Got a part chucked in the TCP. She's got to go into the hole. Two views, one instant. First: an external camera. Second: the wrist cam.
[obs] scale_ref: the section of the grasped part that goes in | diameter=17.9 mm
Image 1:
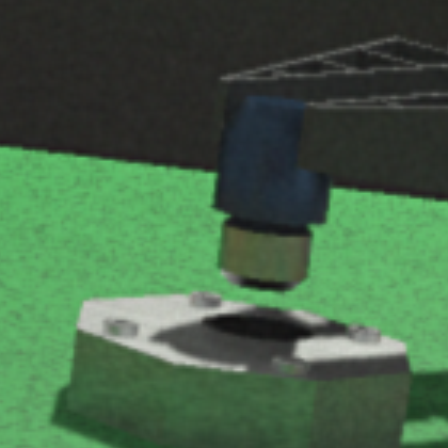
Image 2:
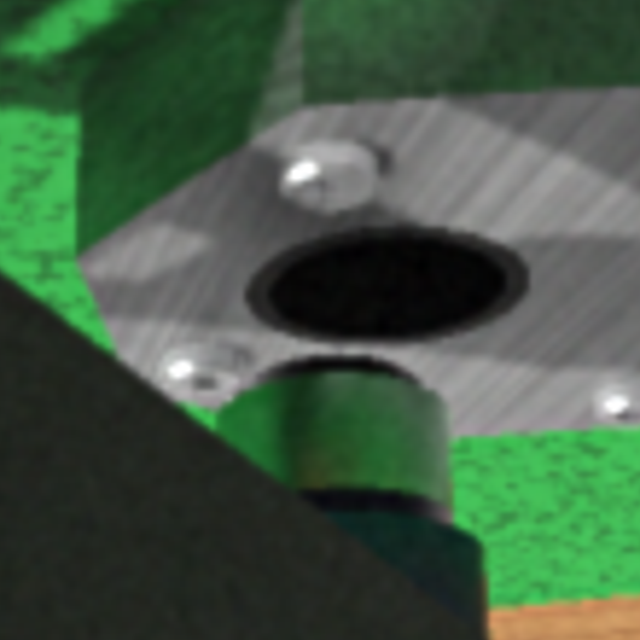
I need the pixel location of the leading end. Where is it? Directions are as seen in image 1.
[260, 285]
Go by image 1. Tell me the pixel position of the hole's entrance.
[258, 327]
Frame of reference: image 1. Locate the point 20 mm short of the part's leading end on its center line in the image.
[273, 183]
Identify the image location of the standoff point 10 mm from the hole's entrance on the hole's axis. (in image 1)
[265, 277]
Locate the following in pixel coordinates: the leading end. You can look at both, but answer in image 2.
[331, 385]
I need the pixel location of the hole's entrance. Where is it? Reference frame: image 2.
[387, 289]
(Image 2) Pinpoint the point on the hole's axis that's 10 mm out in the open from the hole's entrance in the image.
[393, 408]
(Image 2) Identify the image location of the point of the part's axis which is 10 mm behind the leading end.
[334, 508]
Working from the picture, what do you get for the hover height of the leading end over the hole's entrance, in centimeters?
0.74
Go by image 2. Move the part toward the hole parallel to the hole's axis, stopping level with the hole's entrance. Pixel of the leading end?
[327, 297]
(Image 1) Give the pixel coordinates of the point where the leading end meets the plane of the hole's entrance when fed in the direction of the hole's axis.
[255, 322]
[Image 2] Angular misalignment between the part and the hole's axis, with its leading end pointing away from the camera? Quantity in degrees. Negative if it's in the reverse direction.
-1
